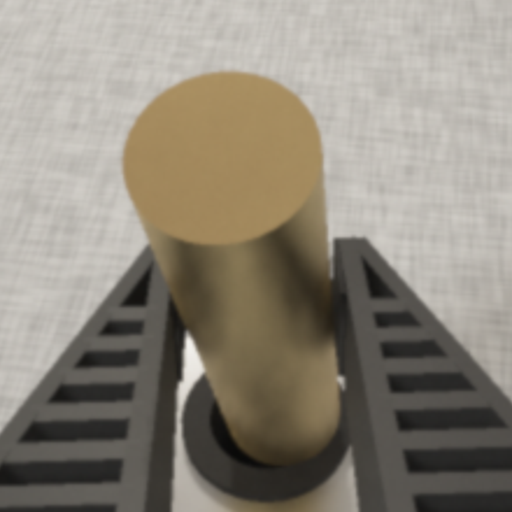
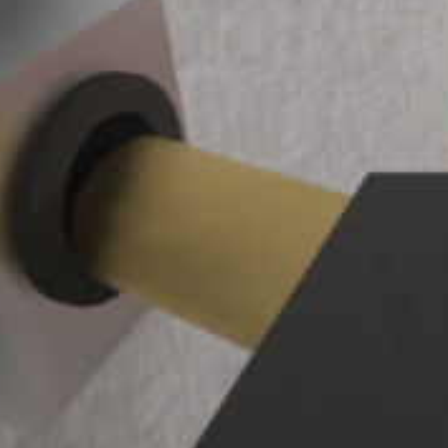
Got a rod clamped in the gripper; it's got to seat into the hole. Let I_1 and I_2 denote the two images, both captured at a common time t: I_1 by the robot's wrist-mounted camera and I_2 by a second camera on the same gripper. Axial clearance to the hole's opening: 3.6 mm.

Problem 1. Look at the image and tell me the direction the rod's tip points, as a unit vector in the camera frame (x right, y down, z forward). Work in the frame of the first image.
[0.10, 0.41, 0.91]

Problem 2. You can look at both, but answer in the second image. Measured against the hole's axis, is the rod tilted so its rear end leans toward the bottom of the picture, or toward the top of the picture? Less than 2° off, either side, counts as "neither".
down

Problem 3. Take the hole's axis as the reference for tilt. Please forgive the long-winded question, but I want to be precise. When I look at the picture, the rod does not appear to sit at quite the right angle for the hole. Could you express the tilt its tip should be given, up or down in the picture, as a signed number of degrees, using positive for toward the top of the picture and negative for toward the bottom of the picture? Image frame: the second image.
-7°

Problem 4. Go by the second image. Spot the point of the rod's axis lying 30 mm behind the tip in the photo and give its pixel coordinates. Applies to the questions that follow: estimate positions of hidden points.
(269, 259)

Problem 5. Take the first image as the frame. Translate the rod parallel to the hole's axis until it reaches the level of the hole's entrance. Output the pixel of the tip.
(283, 418)

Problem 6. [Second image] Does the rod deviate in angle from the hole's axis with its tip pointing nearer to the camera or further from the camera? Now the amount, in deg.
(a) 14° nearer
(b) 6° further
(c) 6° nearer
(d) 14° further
d

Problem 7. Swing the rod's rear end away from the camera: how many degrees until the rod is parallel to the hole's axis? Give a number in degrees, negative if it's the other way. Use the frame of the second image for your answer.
+14

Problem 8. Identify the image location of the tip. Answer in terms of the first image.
(283, 409)

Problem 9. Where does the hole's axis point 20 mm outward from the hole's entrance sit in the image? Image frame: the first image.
(265, 369)

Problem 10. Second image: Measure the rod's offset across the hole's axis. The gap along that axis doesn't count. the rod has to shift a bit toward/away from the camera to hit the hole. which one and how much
toward, 2.5 mm

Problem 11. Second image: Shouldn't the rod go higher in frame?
Yes

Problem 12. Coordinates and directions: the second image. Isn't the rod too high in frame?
No

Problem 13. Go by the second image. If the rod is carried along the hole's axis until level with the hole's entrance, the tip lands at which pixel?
(121, 206)

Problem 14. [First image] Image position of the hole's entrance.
(266, 418)

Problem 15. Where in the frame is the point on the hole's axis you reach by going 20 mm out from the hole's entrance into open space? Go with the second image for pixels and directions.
(221, 207)

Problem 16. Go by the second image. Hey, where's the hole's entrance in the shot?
(117, 188)

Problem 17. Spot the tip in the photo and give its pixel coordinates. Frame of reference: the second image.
(139, 210)
